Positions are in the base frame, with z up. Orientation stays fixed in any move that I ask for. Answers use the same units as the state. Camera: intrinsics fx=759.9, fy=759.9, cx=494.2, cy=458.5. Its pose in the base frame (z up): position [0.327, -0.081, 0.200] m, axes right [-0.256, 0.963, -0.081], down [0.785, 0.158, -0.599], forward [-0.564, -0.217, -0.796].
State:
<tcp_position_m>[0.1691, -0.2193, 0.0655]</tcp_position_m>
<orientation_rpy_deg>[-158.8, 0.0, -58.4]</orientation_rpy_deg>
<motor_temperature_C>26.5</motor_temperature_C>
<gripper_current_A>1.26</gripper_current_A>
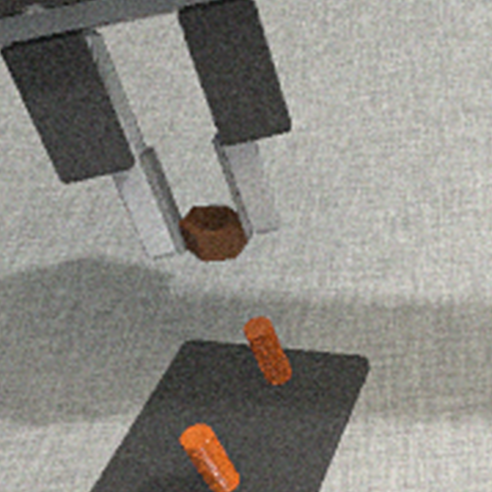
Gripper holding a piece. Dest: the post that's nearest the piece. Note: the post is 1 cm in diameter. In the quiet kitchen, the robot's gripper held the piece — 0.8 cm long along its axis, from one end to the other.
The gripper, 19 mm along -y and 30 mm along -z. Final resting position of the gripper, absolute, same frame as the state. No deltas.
[0.1691, -0.2383, 0.0355]
